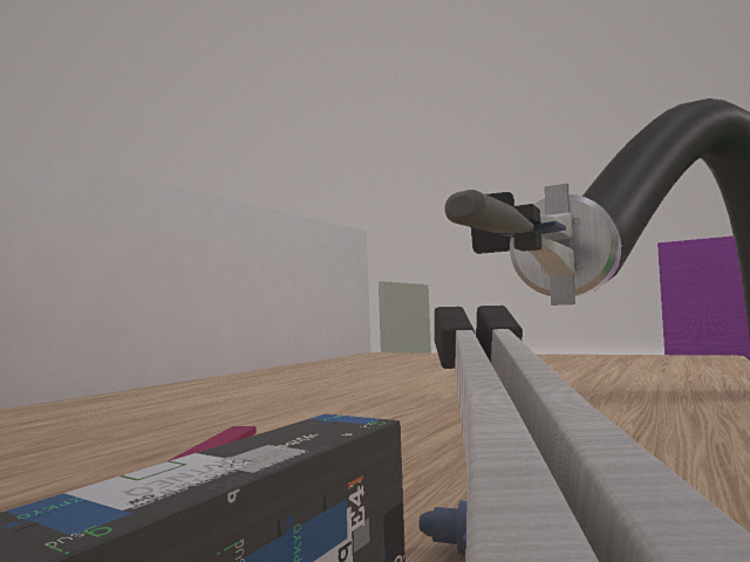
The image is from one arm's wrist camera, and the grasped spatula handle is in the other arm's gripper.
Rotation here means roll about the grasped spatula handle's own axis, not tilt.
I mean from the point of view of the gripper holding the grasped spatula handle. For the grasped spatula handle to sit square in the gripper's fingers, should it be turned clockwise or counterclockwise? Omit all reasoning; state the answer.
counterclockwise

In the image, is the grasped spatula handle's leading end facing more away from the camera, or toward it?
toward

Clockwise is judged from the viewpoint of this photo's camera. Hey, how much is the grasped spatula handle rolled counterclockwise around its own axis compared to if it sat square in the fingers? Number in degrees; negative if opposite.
+4
